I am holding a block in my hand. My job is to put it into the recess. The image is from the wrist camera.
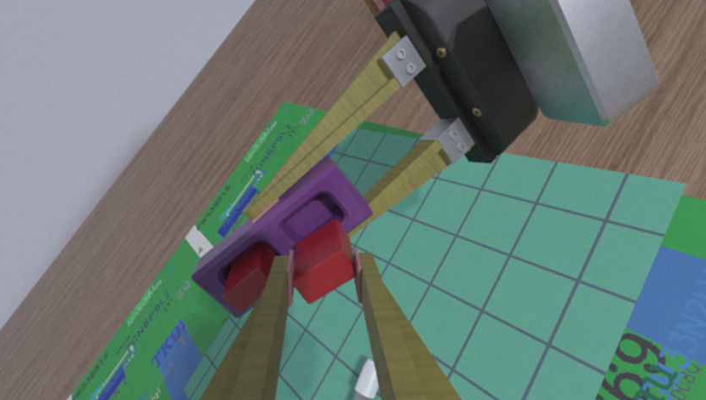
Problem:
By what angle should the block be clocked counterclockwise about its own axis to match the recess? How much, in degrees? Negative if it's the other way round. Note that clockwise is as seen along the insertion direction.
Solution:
+6
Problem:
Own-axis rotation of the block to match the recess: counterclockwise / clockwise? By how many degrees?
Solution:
counterclockwise, 6 degrees
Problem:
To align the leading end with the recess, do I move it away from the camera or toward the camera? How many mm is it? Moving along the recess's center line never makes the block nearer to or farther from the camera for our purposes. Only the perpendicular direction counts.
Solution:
toward, 3.8 mm
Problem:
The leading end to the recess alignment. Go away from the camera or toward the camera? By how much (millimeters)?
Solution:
toward, 3.8 mm
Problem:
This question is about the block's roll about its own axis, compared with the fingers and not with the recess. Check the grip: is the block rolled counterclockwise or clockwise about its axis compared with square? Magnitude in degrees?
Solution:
counterclockwise, 32 degrees
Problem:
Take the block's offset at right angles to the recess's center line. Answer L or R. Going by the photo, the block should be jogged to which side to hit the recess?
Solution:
L
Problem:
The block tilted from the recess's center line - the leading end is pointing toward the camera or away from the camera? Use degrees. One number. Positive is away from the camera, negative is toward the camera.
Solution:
+4
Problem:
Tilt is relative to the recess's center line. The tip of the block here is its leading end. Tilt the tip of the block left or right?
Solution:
Left
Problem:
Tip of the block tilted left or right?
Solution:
Right
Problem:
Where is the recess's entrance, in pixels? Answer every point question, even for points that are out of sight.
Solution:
[313, 223]
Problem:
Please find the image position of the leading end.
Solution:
[323, 241]
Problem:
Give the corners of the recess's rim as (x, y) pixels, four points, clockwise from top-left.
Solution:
[277, 227], [324, 190], [348, 218], [303, 254]
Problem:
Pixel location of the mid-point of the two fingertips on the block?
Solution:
[324, 265]
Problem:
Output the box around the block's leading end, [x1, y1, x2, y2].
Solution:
[297, 219, 348, 262]
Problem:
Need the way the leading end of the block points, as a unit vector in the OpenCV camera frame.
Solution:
[-0.07, -0.26, 0.96]
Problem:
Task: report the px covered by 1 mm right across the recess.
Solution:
2.3
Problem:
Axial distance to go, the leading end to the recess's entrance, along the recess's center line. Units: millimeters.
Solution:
11.4 mm
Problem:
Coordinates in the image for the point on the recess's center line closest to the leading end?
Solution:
[315, 234]
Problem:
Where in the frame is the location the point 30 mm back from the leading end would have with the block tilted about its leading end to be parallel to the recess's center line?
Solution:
[331, 280]
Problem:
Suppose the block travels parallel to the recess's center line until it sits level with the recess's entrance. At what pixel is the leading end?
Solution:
[321, 229]
